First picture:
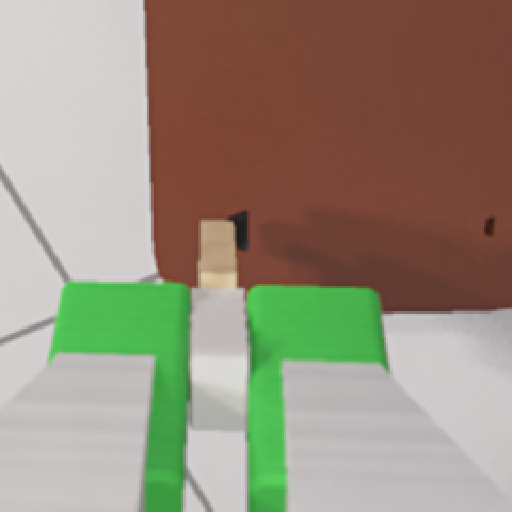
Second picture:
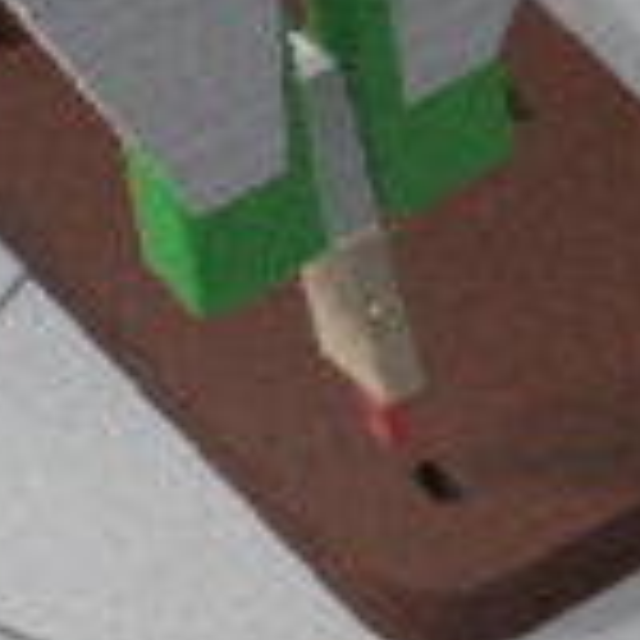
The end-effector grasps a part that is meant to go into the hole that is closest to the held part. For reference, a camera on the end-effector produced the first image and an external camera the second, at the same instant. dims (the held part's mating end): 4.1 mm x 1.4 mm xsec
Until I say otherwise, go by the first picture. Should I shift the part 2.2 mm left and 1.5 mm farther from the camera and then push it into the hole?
Not yet. That move goes the wrong way. Tilt the part's rear end 13.1° farther from the camera, pivoting on its tip. Shift the part 2.2 mm right and 1.5 mm farther from the camera. Then slide it straight in.
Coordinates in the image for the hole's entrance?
(238, 231)
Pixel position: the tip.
(215, 246)
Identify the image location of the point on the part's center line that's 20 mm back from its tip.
(217, 333)
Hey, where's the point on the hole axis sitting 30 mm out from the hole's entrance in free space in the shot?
(252, 444)
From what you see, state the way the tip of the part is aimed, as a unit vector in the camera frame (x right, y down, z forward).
[0.02, -0.17, 0.99]
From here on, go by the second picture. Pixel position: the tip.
(390, 436)
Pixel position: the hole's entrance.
(437, 483)
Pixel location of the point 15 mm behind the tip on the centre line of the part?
(342, 254)
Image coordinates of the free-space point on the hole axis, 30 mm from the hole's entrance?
(402, 166)
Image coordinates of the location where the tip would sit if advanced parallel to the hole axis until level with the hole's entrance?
(396, 486)
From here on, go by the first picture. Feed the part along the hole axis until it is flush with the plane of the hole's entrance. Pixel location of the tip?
(214, 218)
